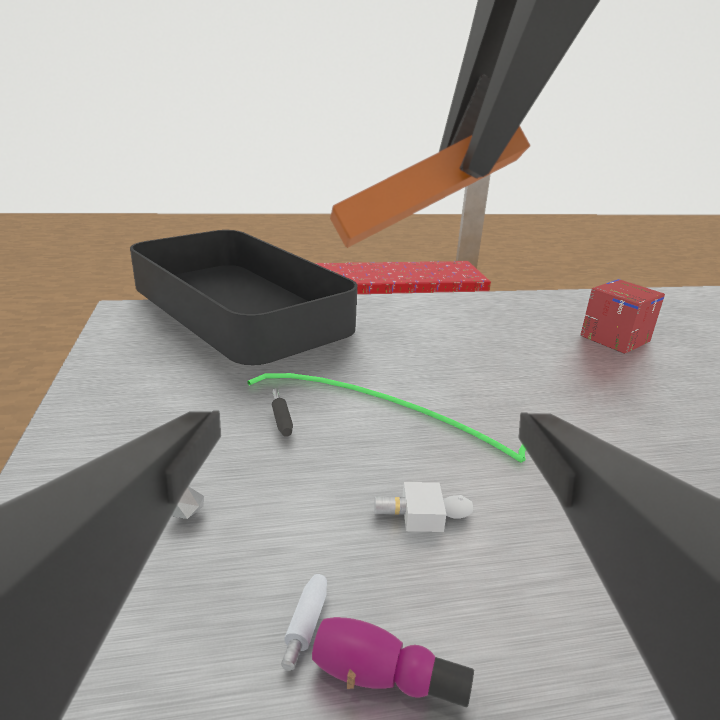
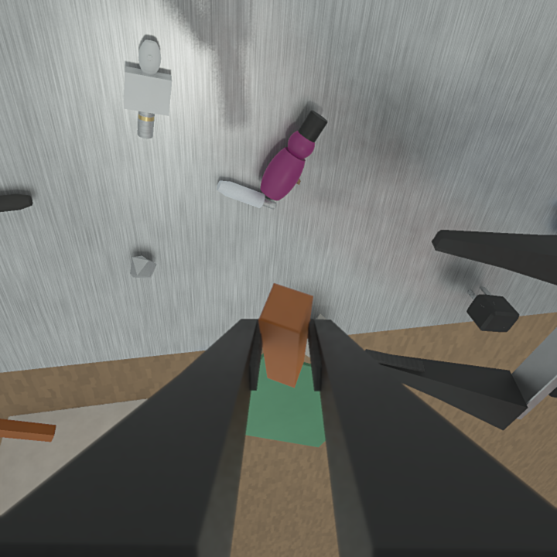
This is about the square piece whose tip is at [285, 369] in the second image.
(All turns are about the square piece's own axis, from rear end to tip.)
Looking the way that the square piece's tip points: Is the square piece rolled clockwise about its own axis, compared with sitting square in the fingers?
yes
